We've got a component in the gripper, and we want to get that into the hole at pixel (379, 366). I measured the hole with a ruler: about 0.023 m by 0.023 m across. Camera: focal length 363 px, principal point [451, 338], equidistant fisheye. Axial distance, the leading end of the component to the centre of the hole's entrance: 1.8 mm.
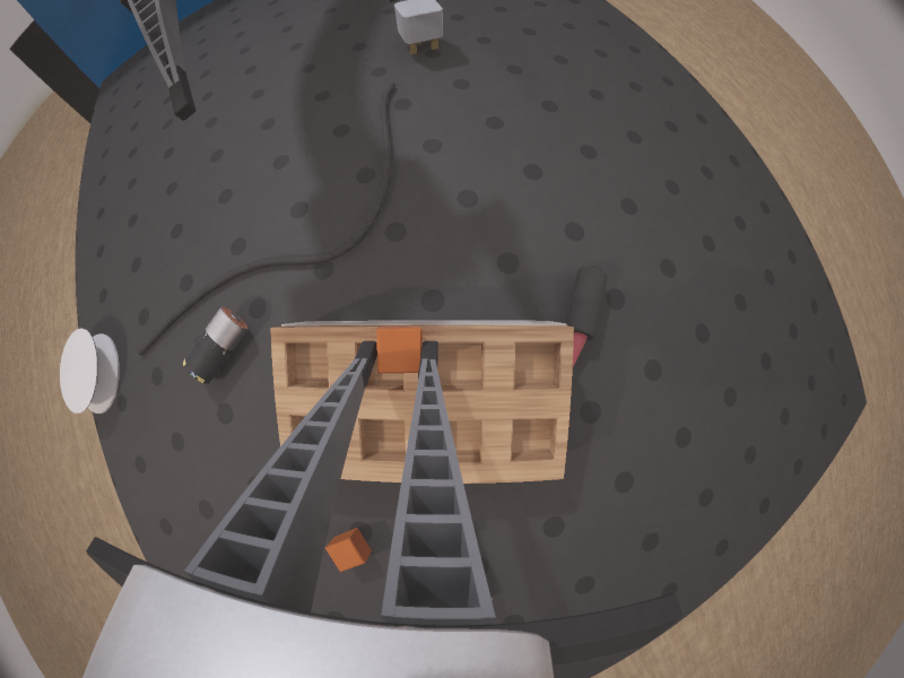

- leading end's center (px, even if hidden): [397, 345]
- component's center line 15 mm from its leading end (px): [399, 349]
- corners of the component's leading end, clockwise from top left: [379, 328], [415, 327], [415, 363], [379, 364]
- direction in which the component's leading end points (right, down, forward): [-0.19, -0.08, 0.98]
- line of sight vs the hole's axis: 15°
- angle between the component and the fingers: 25°
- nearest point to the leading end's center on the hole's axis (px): [378, 367]
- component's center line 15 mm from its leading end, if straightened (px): [392, 349]
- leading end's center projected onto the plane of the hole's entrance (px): [398, 345]
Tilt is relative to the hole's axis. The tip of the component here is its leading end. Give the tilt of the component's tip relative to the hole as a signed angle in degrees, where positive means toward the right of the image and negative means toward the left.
-11°
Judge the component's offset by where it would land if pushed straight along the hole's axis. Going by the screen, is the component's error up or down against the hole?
The error is up on the screen.
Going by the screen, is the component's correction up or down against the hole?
The correction is down on the screen.
